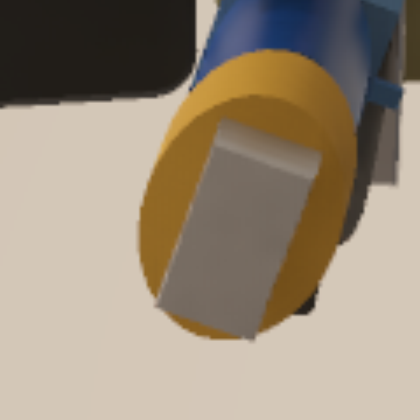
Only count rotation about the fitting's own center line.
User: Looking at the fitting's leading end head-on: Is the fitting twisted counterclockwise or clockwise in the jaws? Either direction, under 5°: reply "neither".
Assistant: Clockwise
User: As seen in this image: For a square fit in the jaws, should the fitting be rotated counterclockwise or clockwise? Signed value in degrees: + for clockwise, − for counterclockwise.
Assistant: -17.4
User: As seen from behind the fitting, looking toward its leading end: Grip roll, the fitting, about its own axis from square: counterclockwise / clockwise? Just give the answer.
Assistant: Counterclockwise
